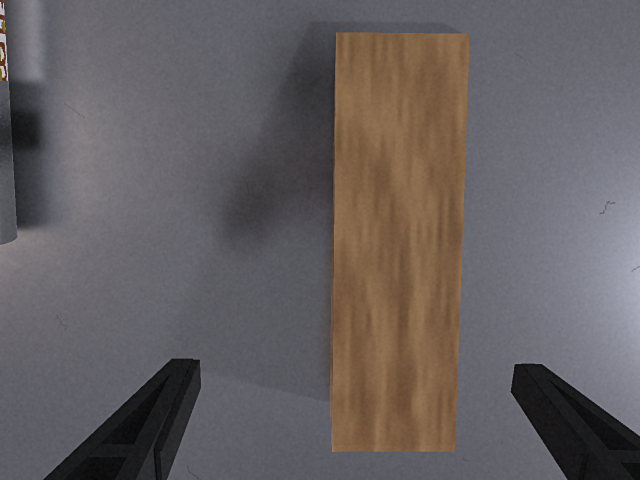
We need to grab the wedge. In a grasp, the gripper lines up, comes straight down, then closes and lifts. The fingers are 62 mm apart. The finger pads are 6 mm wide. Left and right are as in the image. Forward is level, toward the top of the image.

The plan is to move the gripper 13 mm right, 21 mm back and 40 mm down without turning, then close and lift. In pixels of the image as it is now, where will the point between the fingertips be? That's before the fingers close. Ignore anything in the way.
(388, 364)

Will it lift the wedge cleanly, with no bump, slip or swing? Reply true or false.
true
